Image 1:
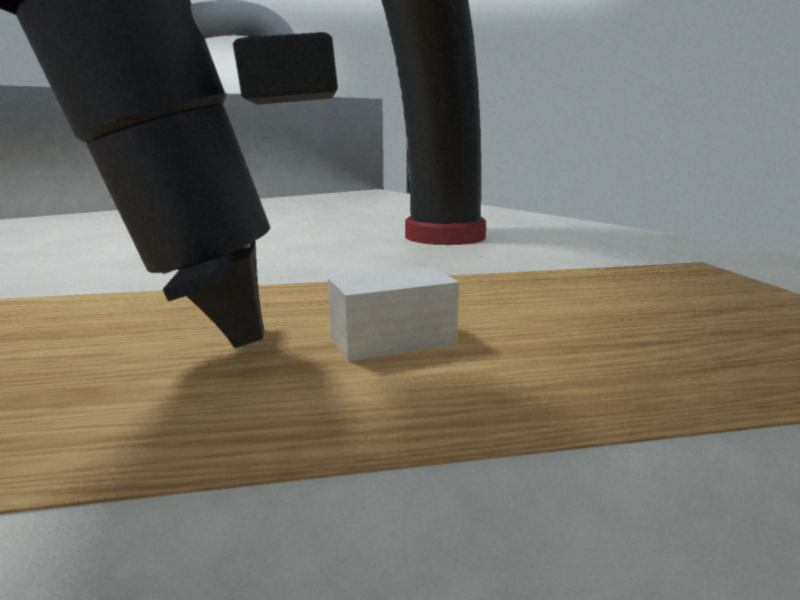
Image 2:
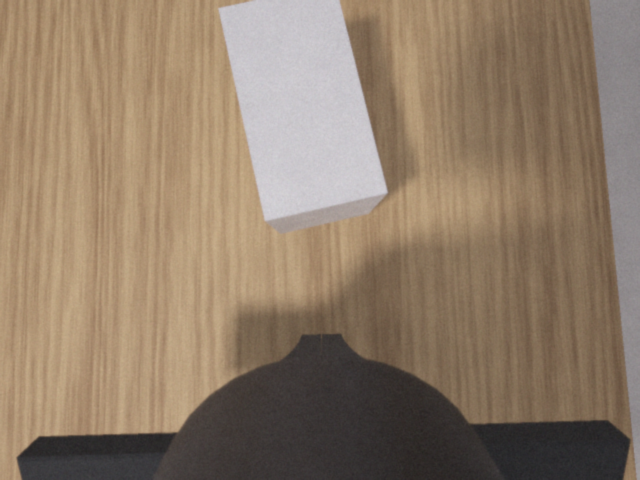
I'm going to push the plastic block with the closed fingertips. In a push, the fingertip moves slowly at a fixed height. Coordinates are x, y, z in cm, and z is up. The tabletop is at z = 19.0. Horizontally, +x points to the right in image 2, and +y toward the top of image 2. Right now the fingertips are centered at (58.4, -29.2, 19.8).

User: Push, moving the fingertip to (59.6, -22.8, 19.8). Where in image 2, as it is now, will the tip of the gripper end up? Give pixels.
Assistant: (354, 170)

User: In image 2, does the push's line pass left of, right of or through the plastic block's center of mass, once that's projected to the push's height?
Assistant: Right of it

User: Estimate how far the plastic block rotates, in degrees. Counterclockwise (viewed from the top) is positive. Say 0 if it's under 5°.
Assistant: 15

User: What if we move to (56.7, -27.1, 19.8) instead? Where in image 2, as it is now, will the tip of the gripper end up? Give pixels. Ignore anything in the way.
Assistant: (273, 289)

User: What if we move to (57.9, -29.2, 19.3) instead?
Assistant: (307, 350)
